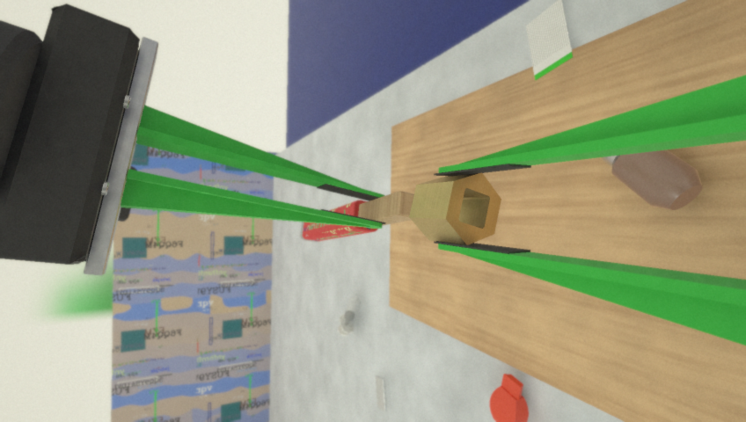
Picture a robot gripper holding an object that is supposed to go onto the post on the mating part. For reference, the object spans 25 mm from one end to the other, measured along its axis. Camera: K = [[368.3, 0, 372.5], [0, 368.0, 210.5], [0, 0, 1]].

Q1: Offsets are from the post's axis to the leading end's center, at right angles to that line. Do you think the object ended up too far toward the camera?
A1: Yes
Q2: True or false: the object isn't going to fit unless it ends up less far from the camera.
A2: False
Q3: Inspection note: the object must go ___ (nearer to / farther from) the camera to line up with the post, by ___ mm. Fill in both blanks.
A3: Farther from, 4.1 mm
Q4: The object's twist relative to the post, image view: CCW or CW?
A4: CW
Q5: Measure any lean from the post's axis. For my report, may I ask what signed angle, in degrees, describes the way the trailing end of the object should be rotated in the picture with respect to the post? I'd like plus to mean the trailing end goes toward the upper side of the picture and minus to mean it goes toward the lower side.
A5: +7.7°
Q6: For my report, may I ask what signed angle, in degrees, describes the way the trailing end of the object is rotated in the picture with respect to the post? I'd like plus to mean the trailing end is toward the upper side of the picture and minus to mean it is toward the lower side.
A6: -7.7°
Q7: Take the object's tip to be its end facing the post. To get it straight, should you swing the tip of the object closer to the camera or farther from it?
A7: closer
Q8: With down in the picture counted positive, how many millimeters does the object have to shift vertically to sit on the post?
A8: -4.5 mm
